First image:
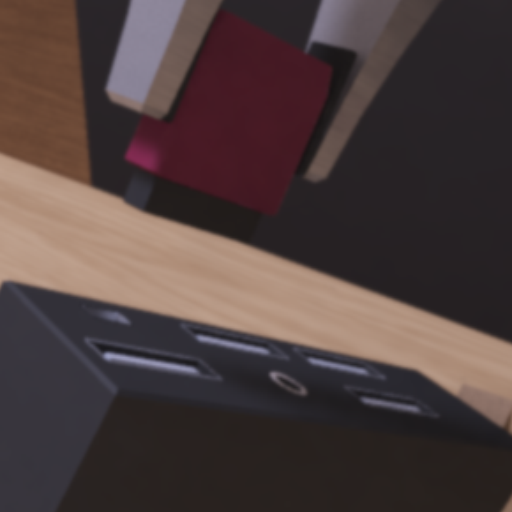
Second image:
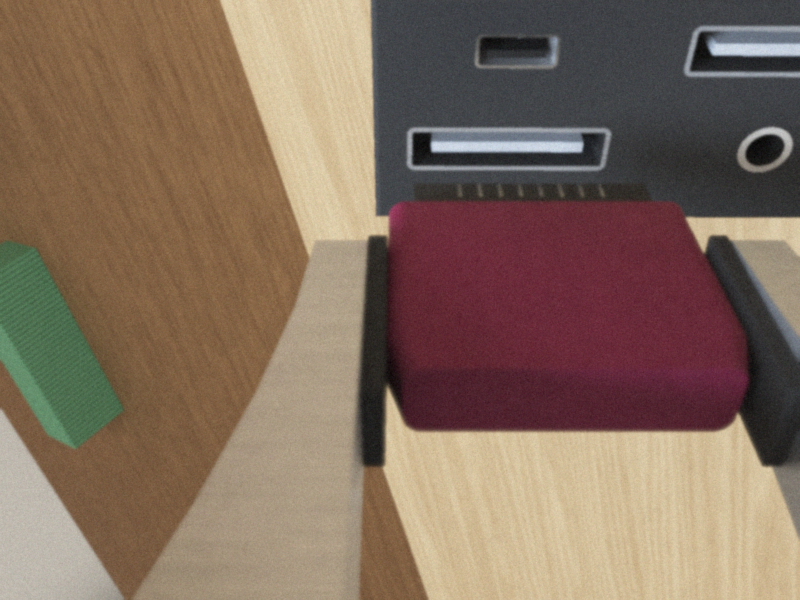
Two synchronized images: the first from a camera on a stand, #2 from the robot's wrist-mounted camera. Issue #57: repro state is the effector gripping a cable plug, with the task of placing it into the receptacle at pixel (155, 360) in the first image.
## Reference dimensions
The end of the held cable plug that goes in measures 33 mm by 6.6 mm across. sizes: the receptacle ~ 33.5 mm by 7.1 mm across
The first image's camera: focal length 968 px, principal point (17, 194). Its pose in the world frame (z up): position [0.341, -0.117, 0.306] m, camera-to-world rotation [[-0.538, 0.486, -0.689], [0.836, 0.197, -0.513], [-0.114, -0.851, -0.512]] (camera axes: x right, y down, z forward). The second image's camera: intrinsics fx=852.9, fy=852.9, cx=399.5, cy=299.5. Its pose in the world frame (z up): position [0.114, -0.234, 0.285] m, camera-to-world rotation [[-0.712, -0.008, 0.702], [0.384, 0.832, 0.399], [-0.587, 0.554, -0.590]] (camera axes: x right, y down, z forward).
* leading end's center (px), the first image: (187, 224)
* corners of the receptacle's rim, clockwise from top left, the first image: (87, 340), (199, 360), (219, 378), (106, 359)
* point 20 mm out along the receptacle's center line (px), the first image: (199, 275)
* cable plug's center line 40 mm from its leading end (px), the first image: (264, 42)
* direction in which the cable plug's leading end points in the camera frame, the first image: [-0.37, 0.92, 0.12]
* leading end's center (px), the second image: (526, 202)
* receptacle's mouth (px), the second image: (507, 149)
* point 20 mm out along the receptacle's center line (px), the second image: (518, 219)
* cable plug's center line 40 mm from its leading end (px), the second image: (570, 393)
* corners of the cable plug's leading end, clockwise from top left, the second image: (412, 182), (644, 182), (636, 221), (412, 221)
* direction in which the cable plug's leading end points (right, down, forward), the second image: [0.00, -0.60, 0.80]
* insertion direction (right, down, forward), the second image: [0.01, -0.68, 0.73]
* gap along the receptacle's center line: 27.3 mm
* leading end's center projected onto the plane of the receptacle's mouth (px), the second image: (509, 104)
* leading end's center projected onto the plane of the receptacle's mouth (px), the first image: (130, 337)

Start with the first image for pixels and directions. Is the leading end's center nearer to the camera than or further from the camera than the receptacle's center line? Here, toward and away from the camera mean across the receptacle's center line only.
further

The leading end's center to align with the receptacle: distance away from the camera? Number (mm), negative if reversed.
-5.6

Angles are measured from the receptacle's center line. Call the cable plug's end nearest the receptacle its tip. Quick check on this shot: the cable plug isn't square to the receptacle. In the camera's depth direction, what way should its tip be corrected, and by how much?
Away from the camera, 4°

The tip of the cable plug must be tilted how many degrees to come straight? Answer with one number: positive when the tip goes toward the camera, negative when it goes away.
-4°

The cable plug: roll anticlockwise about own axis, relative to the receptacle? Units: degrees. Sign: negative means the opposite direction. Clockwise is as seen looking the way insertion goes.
0

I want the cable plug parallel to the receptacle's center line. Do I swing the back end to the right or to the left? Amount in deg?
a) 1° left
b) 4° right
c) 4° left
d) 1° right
b

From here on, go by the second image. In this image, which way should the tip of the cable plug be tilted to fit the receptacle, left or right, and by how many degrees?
Right, 2 degrees

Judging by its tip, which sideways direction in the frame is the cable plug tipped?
Left

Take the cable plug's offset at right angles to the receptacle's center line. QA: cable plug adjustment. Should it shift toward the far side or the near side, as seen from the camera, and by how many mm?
Far side, 8.7 mm

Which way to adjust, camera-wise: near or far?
Far.
